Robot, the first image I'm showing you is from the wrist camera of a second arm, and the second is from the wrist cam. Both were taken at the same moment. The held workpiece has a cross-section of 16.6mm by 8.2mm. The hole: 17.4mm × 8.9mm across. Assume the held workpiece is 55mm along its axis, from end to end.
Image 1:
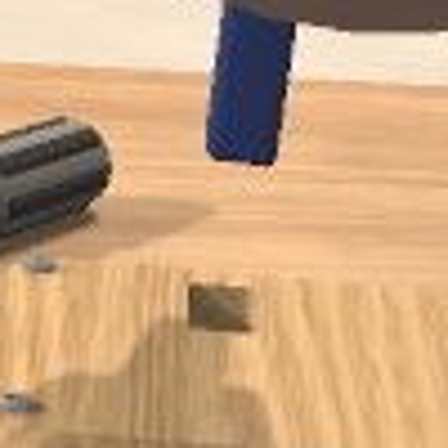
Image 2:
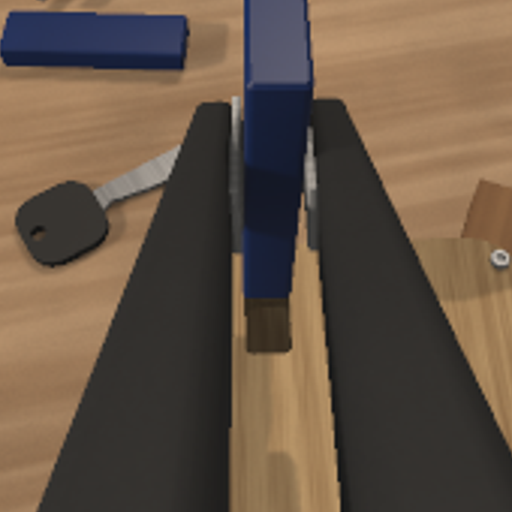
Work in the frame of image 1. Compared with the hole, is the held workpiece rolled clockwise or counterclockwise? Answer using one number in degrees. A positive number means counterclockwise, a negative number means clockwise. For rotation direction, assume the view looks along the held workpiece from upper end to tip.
0
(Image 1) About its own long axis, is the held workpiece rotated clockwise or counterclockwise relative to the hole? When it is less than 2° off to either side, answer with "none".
none
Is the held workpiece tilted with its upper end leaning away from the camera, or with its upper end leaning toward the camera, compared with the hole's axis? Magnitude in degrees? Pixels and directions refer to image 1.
away, 3°
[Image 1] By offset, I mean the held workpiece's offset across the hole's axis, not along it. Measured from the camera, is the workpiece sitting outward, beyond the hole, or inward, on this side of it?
Outward
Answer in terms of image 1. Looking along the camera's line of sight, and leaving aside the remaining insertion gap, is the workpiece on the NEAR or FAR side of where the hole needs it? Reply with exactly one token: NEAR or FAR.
FAR
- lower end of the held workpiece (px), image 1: (239, 149)
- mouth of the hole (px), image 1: (223, 308)
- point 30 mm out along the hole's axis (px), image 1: (248, 65)
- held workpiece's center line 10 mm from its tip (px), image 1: (251, 65)
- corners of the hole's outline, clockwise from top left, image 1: (187, 282), (257, 288), (261, 335), (187, 328)
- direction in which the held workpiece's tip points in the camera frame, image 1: [-0.14, 0.90, 0.40]
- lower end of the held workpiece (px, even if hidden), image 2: (266, 256)
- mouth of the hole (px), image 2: (267, 310)
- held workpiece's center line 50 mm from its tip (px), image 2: (276, 62)
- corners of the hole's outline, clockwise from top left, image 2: (244, 270), (288, 269), (292, 353), (245, 355)
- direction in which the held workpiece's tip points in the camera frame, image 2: [-0.06, 0.60, 0.80]
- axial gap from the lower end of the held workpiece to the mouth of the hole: 19 mm
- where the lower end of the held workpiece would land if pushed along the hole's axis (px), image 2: (267, 302)
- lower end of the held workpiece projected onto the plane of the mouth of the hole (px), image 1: (223, 303)
